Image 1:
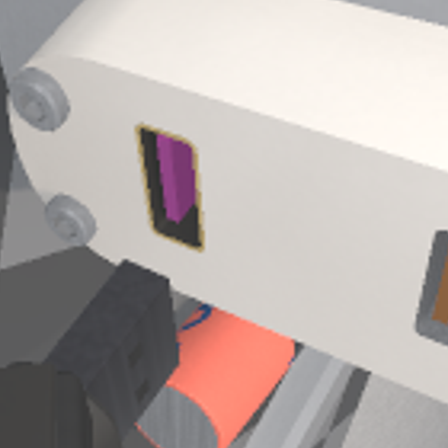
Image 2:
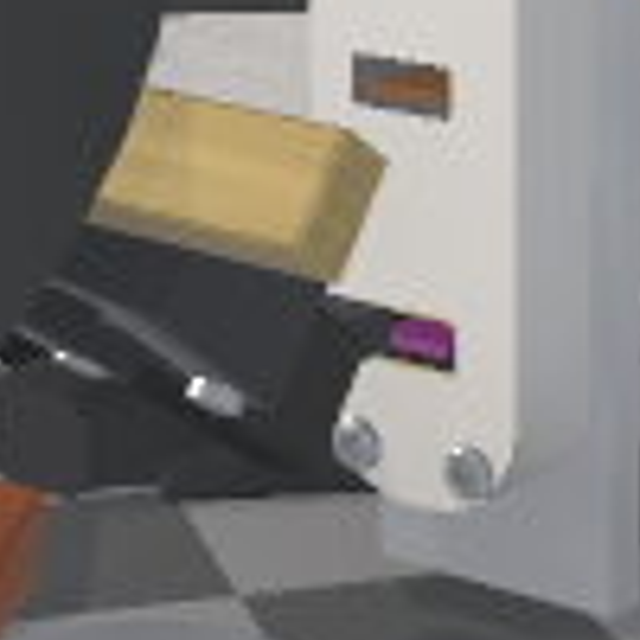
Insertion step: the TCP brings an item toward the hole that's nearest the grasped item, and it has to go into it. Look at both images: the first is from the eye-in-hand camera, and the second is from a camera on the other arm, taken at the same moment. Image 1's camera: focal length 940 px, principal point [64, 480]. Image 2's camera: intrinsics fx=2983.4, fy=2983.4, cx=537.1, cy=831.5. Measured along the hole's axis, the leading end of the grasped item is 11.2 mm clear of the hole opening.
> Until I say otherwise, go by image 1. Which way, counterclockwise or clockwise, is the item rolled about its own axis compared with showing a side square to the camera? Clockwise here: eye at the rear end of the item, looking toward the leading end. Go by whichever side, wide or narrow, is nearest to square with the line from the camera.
Counterclockwise
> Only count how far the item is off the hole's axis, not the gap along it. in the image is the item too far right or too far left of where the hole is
too far right
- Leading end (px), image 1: [154, 312]
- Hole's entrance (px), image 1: [171, 191]
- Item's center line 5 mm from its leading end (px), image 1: [121, 356]
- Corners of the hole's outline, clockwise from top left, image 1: [138, 126], [192, 144], [201, 250], [154, 231]
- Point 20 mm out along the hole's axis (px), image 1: [42, 356]
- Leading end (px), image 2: [345, 317]
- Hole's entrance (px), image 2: [405, 338]
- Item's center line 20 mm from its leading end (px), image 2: [211, 369]
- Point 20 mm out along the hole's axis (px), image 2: [278, 386]
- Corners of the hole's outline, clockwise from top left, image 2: [357, 302], [453, 324], [454, 374], [358, 351]
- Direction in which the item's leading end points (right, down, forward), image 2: [0.59, -0.37, 0.72]
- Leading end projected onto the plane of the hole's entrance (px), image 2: [415, 291]
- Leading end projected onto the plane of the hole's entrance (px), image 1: [223, 221]
